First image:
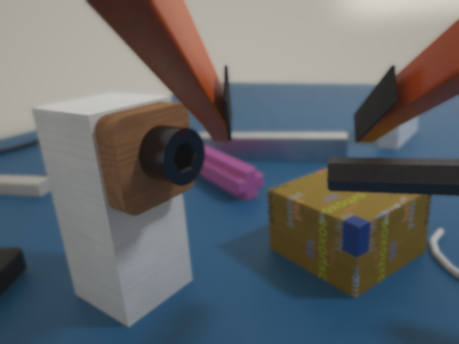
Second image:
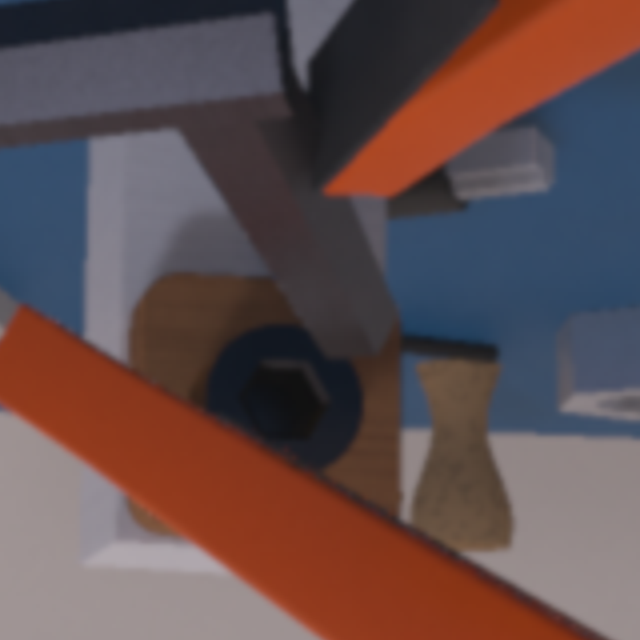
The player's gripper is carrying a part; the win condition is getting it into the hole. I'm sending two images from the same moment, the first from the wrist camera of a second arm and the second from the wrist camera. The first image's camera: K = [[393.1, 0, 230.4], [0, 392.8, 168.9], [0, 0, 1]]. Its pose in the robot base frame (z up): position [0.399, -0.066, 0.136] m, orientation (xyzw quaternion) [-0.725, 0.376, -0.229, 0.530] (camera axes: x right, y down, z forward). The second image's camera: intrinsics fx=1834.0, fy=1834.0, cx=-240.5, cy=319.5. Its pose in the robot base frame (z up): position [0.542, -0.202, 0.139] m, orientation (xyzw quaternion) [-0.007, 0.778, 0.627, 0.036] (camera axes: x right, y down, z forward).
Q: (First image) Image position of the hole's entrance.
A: (185, 157)
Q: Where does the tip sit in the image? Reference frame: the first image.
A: (328, 173)
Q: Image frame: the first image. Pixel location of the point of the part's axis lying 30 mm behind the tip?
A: (452, 177)
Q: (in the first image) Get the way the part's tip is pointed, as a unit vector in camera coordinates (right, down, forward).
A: [-0.96, -0.02, 0.29]
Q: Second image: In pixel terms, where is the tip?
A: (350, 318)
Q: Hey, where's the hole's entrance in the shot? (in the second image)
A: (284, 399)
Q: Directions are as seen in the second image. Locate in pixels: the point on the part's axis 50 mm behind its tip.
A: (274, 176)
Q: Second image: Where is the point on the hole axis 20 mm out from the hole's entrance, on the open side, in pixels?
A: (327, 369)
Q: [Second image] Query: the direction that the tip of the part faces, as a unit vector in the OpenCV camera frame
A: [0.40, 0.21, 0.89]
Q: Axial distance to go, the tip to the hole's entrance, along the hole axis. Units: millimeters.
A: 48.3 mm
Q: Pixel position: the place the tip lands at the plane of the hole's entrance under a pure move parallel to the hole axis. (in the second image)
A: (241, 402)
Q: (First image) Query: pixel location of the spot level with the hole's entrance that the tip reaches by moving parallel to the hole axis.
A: (196, 151)
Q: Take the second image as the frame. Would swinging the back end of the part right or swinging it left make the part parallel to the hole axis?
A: right
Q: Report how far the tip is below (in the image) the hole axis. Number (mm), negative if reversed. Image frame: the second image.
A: 0.3
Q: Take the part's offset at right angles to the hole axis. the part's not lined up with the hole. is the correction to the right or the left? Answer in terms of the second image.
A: to the right
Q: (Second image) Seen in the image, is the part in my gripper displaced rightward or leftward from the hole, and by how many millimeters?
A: Leftward, 5.3 mm
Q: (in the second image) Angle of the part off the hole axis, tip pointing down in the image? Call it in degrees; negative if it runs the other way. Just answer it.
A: 1
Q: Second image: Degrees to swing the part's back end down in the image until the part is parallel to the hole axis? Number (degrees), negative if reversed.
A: 1
